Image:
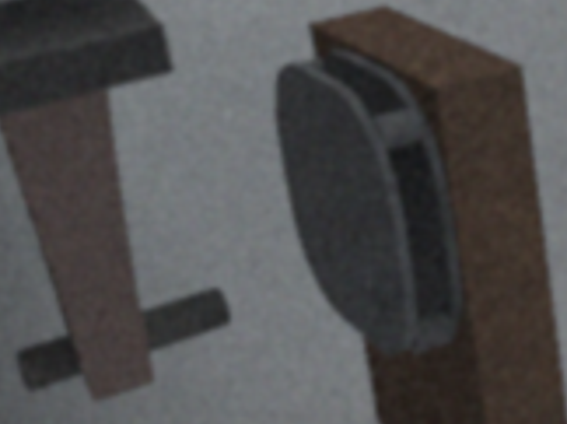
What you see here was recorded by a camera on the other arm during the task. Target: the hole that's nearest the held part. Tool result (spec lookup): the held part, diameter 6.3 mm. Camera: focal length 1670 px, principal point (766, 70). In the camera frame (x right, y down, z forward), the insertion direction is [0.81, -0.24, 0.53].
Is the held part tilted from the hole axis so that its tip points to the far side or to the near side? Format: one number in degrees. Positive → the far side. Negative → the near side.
7
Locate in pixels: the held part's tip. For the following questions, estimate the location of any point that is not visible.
(221, 306)
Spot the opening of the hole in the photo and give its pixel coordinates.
(377, 290)
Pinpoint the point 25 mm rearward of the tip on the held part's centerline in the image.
(54, 361)
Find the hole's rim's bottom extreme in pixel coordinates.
(384, 311)
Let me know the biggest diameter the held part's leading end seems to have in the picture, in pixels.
41 px
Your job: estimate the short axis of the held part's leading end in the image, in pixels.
15 px
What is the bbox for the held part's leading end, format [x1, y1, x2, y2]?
[211, 286, 230, 326]
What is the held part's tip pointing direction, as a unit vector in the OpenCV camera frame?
[0.74, -0.22, 0.63]
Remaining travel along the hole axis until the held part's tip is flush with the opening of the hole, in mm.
23 mm
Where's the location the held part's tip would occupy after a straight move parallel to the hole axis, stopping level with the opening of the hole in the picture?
(363, 260)
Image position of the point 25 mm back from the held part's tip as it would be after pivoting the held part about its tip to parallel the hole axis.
(49, 361)
